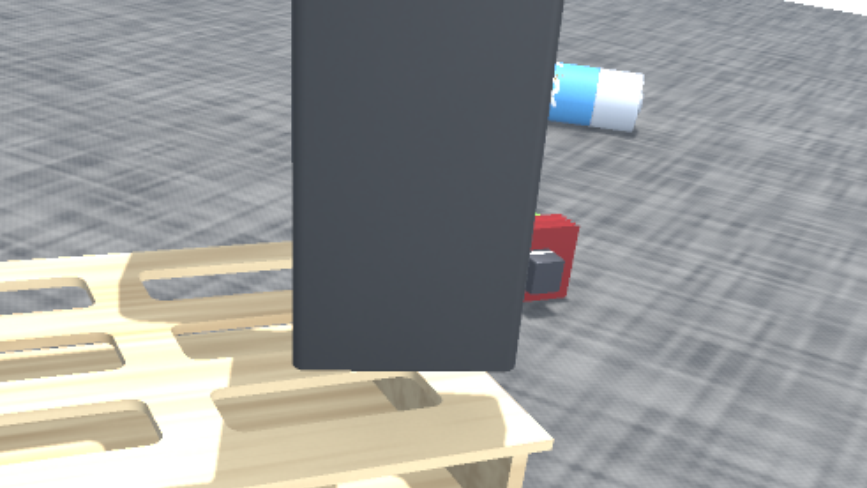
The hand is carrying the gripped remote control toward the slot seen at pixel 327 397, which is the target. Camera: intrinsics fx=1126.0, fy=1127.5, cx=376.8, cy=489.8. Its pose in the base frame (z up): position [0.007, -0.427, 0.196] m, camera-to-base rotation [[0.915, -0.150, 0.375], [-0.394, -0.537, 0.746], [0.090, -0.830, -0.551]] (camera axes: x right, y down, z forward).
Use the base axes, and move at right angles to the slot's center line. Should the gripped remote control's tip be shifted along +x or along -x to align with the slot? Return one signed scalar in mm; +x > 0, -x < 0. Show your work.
Move right ≈ -11.7 mm, along [0.90, -0.43, 0.00]
Move farther from the camera ≈ -1.1 mm, along [0.43, 0.90, 0.00]
x: -11.7 × 0.9 + -1.1 × 0.43 = -11.0 mm
Answer: -11.0
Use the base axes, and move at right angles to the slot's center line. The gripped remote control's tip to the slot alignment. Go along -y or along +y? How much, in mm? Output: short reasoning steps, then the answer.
Move right ≈ -11.7 mm, along [0.90, -0.43, 0.00]
Move farther from the camera ≈ -1.1 mm, along [0.43, 0.90, 0.00]
y: -11.7 × -0.43 + -1.1 × 0.9 = 4.0 mm
Answer: +y, 4.0 mm
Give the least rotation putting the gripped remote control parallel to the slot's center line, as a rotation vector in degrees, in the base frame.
[-2, 4, 0]
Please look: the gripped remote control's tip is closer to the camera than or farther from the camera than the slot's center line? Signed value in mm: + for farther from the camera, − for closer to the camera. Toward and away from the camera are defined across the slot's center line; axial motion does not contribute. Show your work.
Tip at [402, 352], slot at [327, 397]
Gap along the axis ≈ 9.2 mm
Pushed straight in, it lands at [396, 400]
Its miss has a component of 3.3 px farther from the camera
Scale that way ≈ 2.86 px/mm
Offset = 3.3 / 2.86 = 1.2 mm
Answer: +1.2
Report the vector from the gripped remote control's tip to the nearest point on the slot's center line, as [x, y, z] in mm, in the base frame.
[-11.0, 3.9, 0.0]
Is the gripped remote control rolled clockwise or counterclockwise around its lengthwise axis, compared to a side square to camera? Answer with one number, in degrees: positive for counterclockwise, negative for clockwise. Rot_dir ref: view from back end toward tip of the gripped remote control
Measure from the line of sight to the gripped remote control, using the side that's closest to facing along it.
+6
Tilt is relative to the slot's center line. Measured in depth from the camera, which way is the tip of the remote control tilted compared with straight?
Away from the camera
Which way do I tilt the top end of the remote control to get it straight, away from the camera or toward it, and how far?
Away from the camera, 3 degrees
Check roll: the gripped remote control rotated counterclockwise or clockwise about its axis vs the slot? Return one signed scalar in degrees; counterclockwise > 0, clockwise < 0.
-20
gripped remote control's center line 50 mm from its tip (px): [422, 38]
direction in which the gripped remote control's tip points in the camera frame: [-0.04, 0.80, 0.60]
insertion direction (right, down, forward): [-0.09, 0.83, 0.55]
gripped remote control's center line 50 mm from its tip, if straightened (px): [438, 34]
